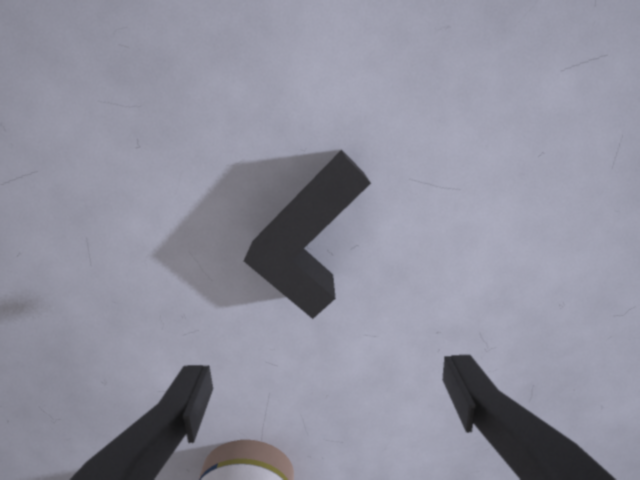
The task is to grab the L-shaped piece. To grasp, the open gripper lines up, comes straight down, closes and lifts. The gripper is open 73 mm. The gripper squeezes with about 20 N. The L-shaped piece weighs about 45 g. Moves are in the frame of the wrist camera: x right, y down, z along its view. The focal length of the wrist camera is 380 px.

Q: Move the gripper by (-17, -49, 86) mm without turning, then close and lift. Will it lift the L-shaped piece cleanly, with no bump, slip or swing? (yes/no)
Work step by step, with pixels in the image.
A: Open fingertips: (225, 229) and (360, 224)
Their height above the table: 5 mm
Way in: clear.
The fingers overlap it by 24 mm from their tips.
Width at the pads: 32 mm
Once gripped, the pads press on it head-on.
Weight: about 45 g
Center of mass: (305, 234), 8 mm horizontally from the middle of where it's gripped
The pads can hold that.
Answer: yes

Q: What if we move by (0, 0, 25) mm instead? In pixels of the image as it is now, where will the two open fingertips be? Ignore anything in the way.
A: (230, 353) and (421, 345)

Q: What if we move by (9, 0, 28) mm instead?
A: (256, 350) and (442, 343)

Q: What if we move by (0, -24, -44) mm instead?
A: (148, 334) and (514, 320)

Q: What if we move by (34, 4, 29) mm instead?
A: (320, 361) and (507, 353)

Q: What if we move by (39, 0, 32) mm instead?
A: (332, 347) and (515, 340)

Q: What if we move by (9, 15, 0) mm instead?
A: (238, 424) and (469, 416)
